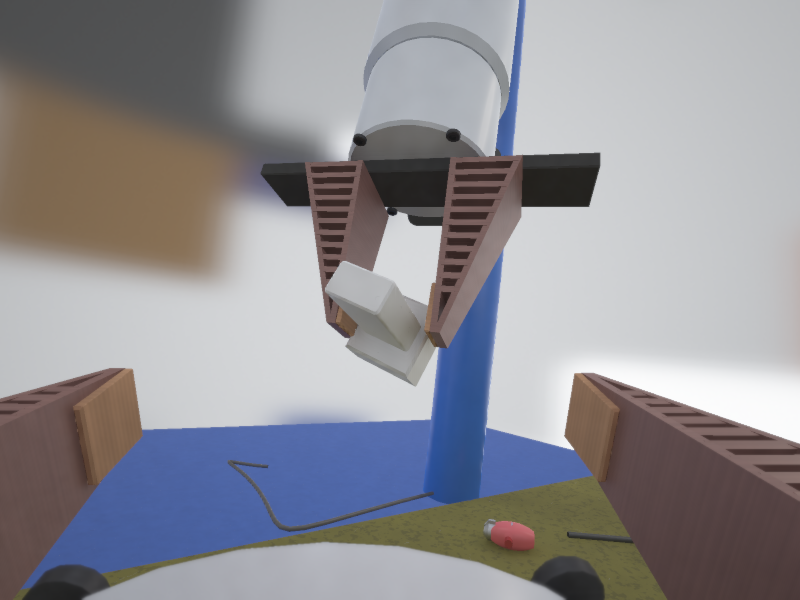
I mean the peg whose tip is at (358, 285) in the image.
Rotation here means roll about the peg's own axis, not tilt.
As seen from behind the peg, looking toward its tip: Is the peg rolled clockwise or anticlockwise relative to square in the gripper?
anticlockwise
